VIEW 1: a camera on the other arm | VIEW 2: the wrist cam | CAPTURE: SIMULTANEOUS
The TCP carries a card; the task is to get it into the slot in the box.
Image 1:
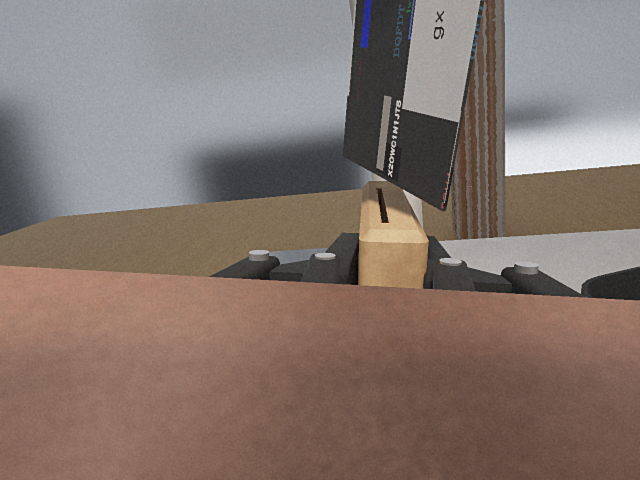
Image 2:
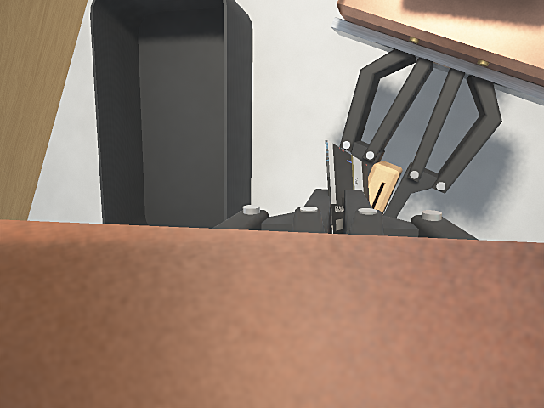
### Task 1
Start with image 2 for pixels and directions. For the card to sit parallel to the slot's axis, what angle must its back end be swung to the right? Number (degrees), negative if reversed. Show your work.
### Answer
Tip at [369, 213]
50 mm back along its center line: [351, 216]
If it were straight, that would be at [353, 233]
The difference has a component of 2.9 px to the left
At about 2.37 px/mm, that's 2.9 / 2.37 = 1.2 mm
Its back end leans asin(1.2 / 50) = 1° that way, so its tip points to the right
Answer: +1

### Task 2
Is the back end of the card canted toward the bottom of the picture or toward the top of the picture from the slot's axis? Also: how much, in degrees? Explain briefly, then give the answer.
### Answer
Tip at [369, 213]
50 mm back along its center line: [351, 216]
If it were straight, that would be at [353, 233]
The difference has a component of 16.2 px toward the top of the picture
At about 2.29 px/mm, that's 16.2 / 2.29 = 7.1 mm
Its back end leans asin(7.1 / 50) = 8° that way, so its tip points toward the bottom of the picture
Answer: Up, 8 deg

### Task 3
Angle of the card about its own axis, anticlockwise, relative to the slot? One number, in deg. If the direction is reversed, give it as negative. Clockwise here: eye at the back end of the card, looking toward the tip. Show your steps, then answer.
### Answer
Across its tip, its midline runs from [366, 167] to [372, 259]
Matched to the slot, that would run from [388, 170] to [350, 254]
So it's rolled about 27° anticlockwise
Answer: +27

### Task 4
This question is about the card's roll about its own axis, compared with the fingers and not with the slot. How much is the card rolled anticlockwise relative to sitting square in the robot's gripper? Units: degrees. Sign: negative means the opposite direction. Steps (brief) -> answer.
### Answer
Across its tip, its midline runs from [366, 167] to [372, 259]
Square in the fingers, that would run from [370, 167] to [368, 259]
So it's rolled about 5° anticlockwise
Answer: +5

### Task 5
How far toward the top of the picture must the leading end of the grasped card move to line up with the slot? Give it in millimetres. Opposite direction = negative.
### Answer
-9.4

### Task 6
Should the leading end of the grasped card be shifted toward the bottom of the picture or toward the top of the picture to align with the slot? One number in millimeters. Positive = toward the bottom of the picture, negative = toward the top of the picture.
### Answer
+9.4

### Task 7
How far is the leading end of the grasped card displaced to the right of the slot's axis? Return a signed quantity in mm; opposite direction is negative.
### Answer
+3.5

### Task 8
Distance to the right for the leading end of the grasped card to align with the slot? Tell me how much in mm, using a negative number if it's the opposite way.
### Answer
-3.5

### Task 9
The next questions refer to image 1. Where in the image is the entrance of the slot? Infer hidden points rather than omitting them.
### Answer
[381, 201]

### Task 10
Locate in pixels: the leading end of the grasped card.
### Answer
[384, 178]

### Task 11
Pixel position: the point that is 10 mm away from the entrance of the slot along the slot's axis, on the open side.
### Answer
[383, 167]

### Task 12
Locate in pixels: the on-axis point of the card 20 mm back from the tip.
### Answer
[393, 100]

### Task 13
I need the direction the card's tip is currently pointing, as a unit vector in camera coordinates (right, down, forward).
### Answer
[-0.06, 0.92, 0.39]

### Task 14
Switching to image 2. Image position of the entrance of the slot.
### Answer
[364, 226]

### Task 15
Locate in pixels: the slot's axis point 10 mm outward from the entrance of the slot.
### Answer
[361, 230]

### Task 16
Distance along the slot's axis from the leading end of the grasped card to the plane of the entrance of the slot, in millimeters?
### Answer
8.1 mm

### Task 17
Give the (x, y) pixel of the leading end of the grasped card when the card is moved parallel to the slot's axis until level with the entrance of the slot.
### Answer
[371, 211]

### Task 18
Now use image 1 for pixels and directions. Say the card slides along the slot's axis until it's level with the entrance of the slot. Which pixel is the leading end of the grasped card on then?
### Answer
[382, 208]

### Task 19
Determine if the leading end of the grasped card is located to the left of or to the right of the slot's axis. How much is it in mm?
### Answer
Right, 0.3 mm

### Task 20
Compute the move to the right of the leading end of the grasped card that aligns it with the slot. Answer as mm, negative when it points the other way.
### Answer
-0.3
